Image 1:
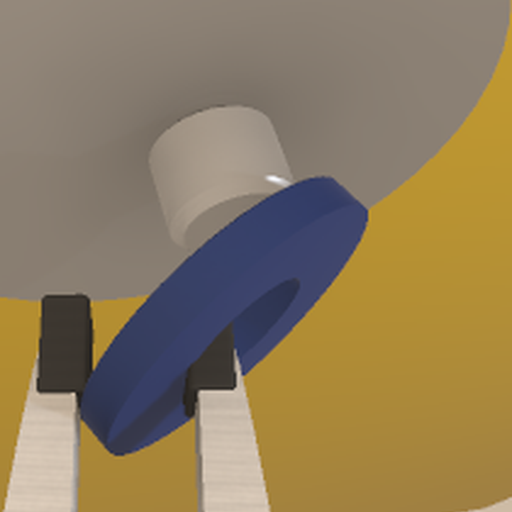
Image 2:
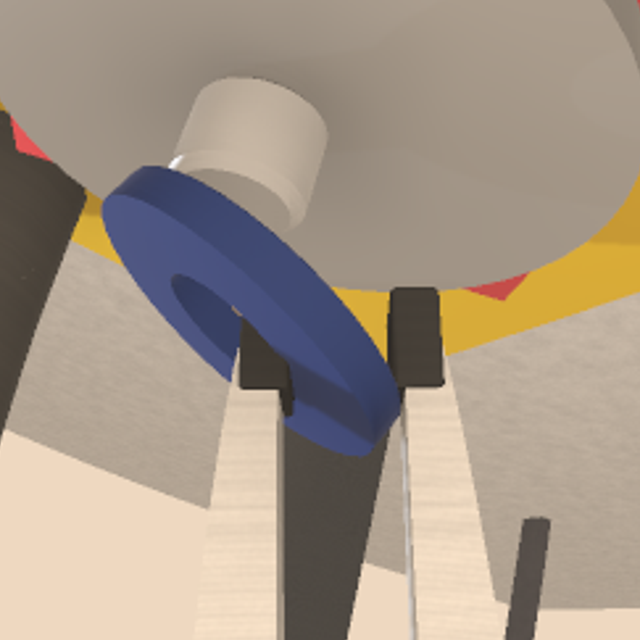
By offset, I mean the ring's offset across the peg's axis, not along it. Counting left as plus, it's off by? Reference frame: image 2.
-9 mm

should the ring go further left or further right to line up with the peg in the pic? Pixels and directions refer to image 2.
further left

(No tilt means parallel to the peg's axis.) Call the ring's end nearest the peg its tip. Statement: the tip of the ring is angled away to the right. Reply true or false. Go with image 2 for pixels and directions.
true

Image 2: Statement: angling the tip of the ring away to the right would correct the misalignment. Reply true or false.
false

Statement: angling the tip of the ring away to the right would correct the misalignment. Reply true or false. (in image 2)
false
